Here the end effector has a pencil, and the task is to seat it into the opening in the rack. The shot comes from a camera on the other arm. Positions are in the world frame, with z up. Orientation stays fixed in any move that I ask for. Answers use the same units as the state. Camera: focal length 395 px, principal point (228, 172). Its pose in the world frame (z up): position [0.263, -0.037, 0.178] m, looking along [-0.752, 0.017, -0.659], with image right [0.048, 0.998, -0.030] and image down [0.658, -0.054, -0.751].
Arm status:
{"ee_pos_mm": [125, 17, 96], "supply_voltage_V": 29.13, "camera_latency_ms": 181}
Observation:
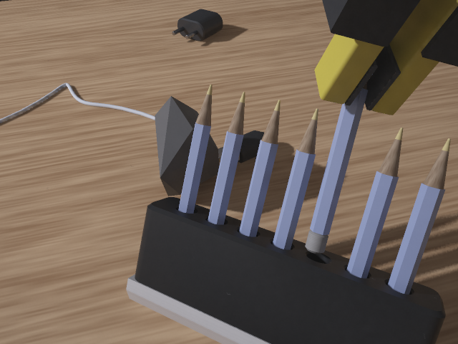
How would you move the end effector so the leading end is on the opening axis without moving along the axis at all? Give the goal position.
[127, 19, 96]
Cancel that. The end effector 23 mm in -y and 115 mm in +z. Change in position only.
[0, -23, 115]
